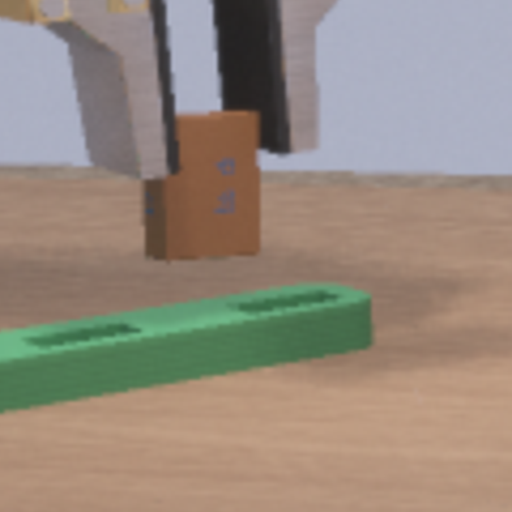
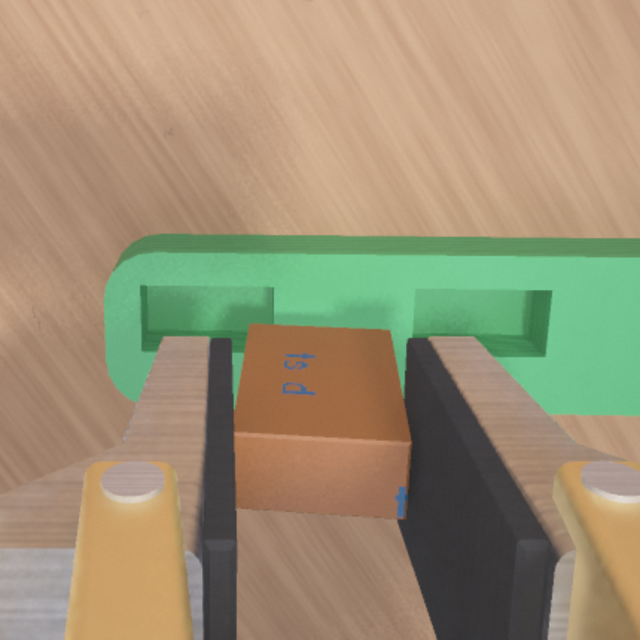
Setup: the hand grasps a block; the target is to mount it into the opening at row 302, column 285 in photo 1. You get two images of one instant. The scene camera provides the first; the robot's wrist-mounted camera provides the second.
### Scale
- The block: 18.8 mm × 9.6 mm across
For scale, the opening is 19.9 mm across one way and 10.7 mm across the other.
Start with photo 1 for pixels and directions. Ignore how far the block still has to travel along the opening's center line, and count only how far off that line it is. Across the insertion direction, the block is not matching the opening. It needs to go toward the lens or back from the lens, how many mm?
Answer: Back from the lens, 6.1 mm.

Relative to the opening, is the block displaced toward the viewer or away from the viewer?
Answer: Toward the viewer

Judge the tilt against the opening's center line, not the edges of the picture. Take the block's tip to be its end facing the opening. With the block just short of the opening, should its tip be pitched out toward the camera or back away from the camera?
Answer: Back away from the camera

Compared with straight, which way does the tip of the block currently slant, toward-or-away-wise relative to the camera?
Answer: Toward the camera

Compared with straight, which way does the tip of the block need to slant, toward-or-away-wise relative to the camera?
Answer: Away from the camera

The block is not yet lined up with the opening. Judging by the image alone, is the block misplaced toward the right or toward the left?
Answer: Toward the left

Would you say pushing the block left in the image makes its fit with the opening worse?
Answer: Yes

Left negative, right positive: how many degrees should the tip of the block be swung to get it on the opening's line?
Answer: 3°
